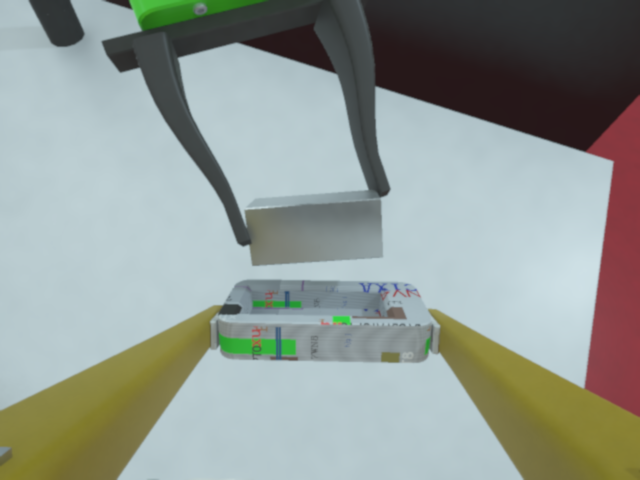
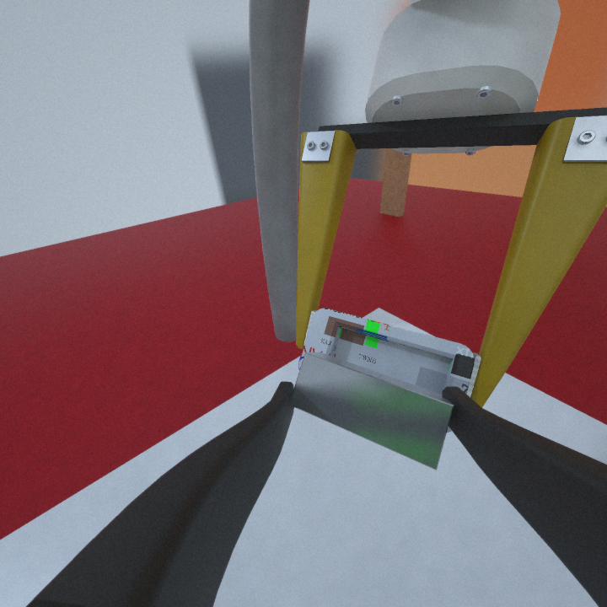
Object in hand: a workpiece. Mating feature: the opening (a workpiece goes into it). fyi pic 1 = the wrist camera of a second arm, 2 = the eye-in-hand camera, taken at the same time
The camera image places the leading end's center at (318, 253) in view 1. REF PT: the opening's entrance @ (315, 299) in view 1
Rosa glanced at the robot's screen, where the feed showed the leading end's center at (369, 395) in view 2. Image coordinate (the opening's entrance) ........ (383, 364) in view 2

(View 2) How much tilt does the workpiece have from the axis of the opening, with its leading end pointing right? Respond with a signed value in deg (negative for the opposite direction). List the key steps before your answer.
Leading end at (369, 395)
20 mm back along its center line: (365, 403)
If it were straight, that would be at (360, 401)
The difference has a component of 4.7 px right
At about 2.69 px/mm, that's 4.7 / 2.69 = 1.7 mm
Its rear end leans asin(1.7 / 20) = 5° that way, so its leading end points left
So: -5
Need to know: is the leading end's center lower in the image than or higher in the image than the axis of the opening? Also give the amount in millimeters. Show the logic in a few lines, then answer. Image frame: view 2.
Leading end at (369, 395), opening at (383, 364)
Gap along the axis ≈ 15.0 mm
Pushed straight in, it lands at (374, 391)
Its miss has a component of 27.2 px down in the image
Scale that way ≈ 2.09 px/mm
Offset = 27.2 / 2.09 = 13.0 mm
So: Lower, 13.0 mm
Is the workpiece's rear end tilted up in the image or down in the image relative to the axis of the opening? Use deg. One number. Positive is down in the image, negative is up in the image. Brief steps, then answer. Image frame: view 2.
Leading end at (369, 395)
20 mm back along its center line: (365, 403)
If it were straight, that would be at (360, 401)
The difference has a component of 1.5 px down in the image
At about 2.82 px/mm, that's 1.5 / 2.82 = 0.5 mm
Its rear end leans asin(0.5 / 20) = 1° that way, so its leading end points up in the image
So: 1
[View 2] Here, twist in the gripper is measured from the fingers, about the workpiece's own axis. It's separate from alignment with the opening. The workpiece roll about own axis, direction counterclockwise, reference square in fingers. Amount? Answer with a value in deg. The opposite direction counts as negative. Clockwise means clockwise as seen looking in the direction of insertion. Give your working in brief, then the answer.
Across its leading end, its midline runs from (314, 373) to (434, 419)
Square in the fingers, that would run from (311, 391) to (436, 399)
So it's rolled about 18° clockwise
So: -18
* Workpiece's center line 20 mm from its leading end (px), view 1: (314, 208)
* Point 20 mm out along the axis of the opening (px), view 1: (315, 252)
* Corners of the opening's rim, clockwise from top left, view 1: (251, 286), (380, 288), (388, 314), (239, 311)
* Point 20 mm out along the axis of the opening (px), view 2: (377, 365)
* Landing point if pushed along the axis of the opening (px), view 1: (317, 285)
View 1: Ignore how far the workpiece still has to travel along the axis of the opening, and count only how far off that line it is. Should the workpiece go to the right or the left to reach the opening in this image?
The left
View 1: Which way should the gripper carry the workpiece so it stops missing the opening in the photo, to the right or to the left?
It should carry it to the left.
